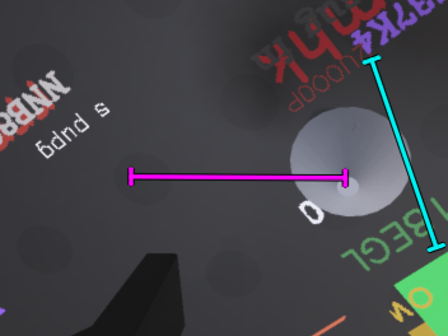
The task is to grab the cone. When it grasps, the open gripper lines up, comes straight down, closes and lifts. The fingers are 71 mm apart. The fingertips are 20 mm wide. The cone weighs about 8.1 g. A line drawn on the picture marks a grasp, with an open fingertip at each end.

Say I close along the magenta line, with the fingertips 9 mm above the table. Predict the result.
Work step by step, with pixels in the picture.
Open fingertips: [131, 176] and [345, 178]
Way in: a finger hits the cone at [352, 195].
Answer: A finger hits the cone on the way in.
